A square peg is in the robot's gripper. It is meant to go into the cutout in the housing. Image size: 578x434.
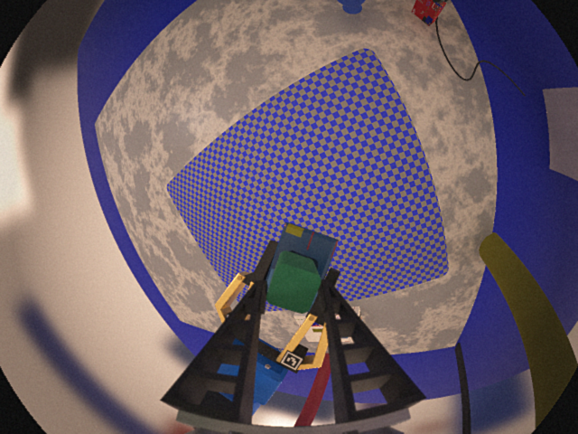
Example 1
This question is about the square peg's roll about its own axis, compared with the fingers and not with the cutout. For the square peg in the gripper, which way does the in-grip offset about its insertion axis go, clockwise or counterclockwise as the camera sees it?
clockwise
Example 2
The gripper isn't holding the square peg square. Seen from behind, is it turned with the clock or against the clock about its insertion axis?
It's turned with the clock.
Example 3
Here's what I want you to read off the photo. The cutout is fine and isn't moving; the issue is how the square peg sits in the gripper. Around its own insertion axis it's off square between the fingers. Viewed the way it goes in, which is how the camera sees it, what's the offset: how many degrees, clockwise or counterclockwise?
20 degrees clockwise
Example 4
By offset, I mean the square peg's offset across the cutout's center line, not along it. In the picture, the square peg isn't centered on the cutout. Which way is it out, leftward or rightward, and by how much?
Leftward, 1 mm
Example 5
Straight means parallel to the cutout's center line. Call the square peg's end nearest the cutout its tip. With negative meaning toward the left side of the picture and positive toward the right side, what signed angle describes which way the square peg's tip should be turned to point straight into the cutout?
+17°
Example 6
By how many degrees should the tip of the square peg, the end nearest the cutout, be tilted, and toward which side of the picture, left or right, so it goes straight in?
17° to the right
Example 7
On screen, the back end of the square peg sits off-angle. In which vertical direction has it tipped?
Down
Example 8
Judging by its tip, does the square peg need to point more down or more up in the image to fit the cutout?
down
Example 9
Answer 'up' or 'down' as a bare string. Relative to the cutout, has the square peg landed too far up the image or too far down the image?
up
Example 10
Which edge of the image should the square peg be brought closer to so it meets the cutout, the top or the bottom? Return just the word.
bottom
